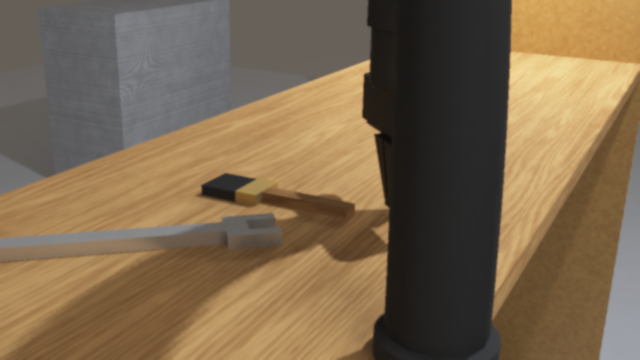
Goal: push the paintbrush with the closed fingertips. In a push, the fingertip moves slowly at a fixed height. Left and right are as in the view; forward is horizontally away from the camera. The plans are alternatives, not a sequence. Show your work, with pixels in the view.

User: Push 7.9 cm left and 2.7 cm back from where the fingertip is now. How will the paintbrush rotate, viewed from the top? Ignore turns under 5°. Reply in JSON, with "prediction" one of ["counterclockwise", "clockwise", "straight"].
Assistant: Center of mass: [265, 194]
Path: [394, 205] to [319, 213]
Looking along the push, its line passes 7.3 cm left of the center of mass.
Pushing on the left turns it clockwise.
Answer: {"prediction": "clockwise"}

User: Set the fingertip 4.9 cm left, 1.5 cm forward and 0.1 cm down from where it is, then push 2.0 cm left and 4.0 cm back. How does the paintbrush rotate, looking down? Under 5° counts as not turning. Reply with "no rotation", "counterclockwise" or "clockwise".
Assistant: Center of mass: [265, 194]
Path: [347, 201] to [329, 214]
Looking along the push, its line passes 8.7 cm left of the center of mass.
Pushing on the left turns it clockwise.
Answer: clockwise

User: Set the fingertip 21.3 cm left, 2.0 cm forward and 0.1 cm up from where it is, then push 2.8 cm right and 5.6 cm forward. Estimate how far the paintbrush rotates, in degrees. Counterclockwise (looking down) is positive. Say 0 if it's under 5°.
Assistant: Center of mass: [265, 194]
Path: [197, 194] to [229, 178]
Looking along the push, its line passes 6.2 cm left of the center of mass.
Pushing on the left turns it clockwise.
Answer: -29

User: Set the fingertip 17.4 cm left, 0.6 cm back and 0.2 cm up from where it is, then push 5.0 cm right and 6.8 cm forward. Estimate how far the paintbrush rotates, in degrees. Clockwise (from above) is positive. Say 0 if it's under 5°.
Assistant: Center of mass: [265, 194]
Path: [230, 202] to [280, 182]
Looking along the push, its line passes 0.7 cm left of the center of mass.
Pushing on the left turns it clockwise.
Answer: 36

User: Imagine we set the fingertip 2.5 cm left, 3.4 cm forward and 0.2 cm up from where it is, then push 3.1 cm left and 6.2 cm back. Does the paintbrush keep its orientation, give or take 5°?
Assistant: Center of mass: [265, 194]
Path: [368, 192] to [342, 213]
Looking along the push, its line passes 10.0 cm left of the center of mass.
Pushing on the left turns it clockwise.
Answer: No

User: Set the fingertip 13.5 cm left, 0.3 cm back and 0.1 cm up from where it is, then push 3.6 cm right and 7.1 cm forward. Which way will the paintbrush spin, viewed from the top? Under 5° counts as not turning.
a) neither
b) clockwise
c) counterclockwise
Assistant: Center of mass: [265, 194]
Path: [267, 203] to [302, 181]
Looking along the push, its line passes 1.8 cm right of the center of mass.
Pushing on the right turns it counterclockwise.
Answer: c

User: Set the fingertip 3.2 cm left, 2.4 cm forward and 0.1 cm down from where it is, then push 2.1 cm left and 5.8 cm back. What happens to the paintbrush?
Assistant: Center of mass: [265, 194]
Path: [362, 198] to [345, 217]
Looking along the push, its line passes 10.2 cm left of the center of mass.
Pushing on the left turns it clockwise.
Answer: It slides, and turns clockwise by about 15° (seen from above).
